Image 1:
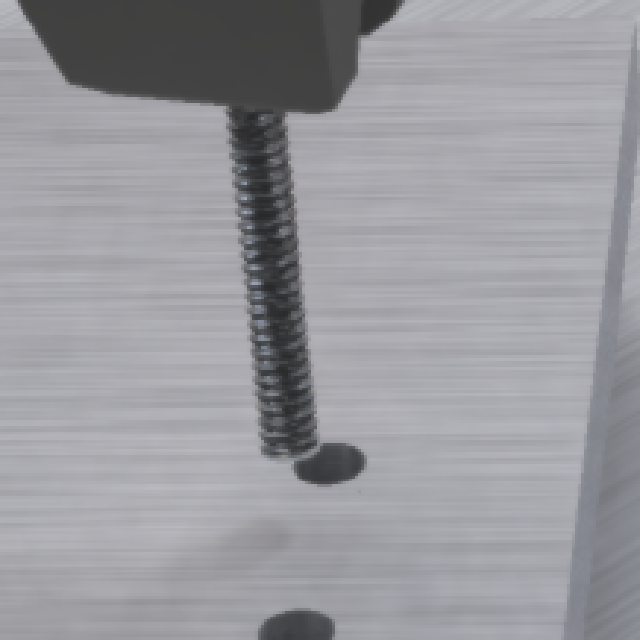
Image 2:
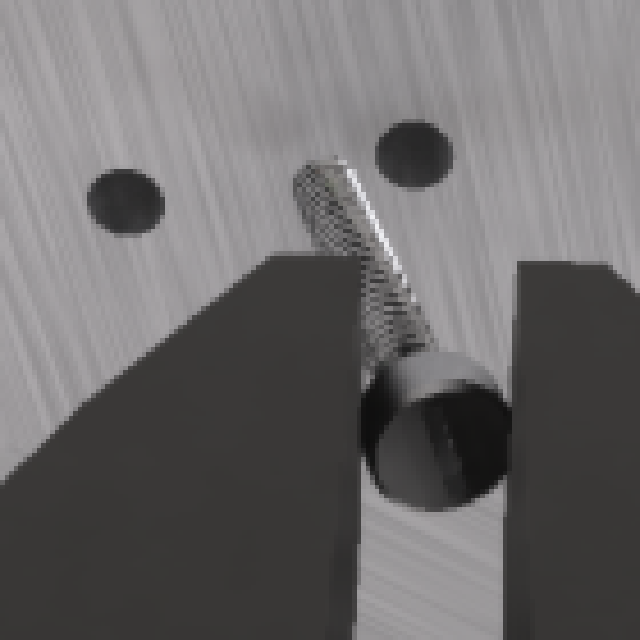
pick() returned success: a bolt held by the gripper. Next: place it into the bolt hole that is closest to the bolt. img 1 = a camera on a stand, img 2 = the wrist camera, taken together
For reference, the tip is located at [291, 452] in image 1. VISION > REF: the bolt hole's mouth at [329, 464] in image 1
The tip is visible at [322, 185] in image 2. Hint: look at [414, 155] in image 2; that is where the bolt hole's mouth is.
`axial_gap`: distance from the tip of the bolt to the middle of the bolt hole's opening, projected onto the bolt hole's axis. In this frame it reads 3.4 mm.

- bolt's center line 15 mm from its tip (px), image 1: [259, 153]
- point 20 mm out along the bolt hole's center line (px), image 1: [291, 114]
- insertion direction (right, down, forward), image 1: [0.06, 0.85, 0.51]
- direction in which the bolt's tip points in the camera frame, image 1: [0.08, 0.96, 0.28]
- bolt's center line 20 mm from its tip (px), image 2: [422, 404]
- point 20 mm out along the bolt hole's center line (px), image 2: [402, 408]
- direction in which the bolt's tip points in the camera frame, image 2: [-0.25, -0.46, 0.85]
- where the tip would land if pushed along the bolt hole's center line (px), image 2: [326, 148]
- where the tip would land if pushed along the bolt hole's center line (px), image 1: [297, 510]
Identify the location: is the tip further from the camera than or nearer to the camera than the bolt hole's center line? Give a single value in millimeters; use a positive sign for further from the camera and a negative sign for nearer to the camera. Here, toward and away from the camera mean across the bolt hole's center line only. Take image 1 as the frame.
-4
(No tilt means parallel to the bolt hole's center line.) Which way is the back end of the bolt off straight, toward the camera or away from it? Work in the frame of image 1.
Away from the camera, by 15.0°.
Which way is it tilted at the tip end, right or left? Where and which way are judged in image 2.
left
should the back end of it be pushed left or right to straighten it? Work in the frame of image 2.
left
